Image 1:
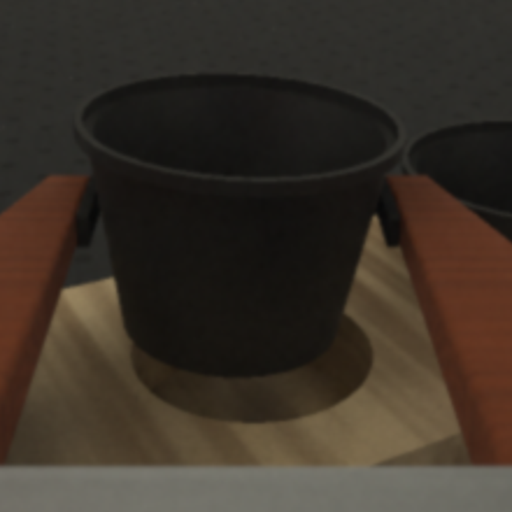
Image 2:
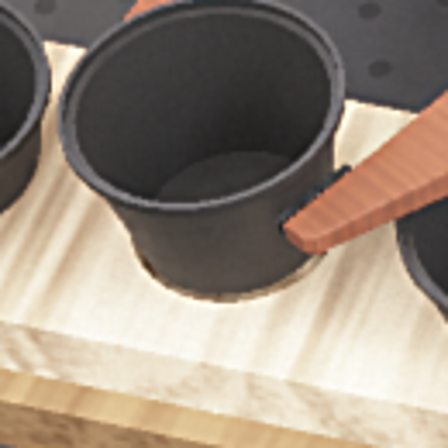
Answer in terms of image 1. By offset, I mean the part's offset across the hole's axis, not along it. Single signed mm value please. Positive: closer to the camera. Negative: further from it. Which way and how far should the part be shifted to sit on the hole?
2.0
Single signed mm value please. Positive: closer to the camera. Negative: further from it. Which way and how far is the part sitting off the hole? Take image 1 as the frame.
-2.0
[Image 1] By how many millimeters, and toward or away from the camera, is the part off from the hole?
2.0 mm away from the camera.
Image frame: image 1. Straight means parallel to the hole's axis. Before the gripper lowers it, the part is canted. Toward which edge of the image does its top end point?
Right
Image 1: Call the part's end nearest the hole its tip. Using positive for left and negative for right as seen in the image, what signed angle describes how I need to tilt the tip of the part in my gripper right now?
-3°
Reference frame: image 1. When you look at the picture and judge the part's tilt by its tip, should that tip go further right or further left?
The tip should go further right.
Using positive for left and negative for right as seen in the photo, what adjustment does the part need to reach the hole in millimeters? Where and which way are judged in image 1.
-3.1 mm
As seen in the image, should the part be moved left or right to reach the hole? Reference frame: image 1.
Right
